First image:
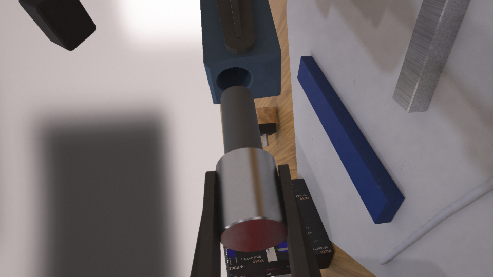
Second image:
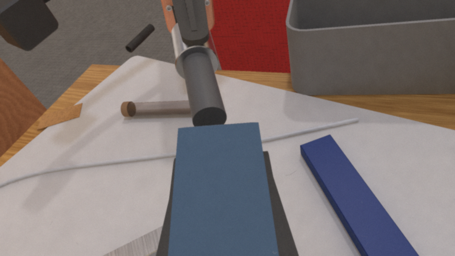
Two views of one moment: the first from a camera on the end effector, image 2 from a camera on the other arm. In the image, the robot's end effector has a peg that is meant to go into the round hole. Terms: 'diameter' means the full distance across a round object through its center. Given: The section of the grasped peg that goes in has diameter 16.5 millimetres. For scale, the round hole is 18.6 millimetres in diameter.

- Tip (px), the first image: (237, 98)
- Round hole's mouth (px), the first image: (234, 80)
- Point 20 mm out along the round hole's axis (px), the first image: (238, 110)
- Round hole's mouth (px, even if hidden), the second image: (214, 142)
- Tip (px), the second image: (209, 119)
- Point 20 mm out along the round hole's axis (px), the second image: (213, 110)
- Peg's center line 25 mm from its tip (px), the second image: (202, 85)
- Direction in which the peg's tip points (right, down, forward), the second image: [0.20, 0.73, -0.65]
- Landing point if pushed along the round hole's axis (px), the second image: (210, 143)
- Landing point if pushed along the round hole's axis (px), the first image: (234, 78)
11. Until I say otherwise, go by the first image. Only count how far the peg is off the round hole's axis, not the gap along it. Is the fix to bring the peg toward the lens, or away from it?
Away from the lens, 2 mm.
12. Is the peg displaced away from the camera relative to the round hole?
No
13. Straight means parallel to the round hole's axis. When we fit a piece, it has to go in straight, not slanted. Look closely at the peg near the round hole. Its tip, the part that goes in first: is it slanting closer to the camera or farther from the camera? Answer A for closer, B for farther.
B
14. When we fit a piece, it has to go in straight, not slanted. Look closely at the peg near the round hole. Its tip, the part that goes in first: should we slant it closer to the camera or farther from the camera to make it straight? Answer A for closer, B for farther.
A
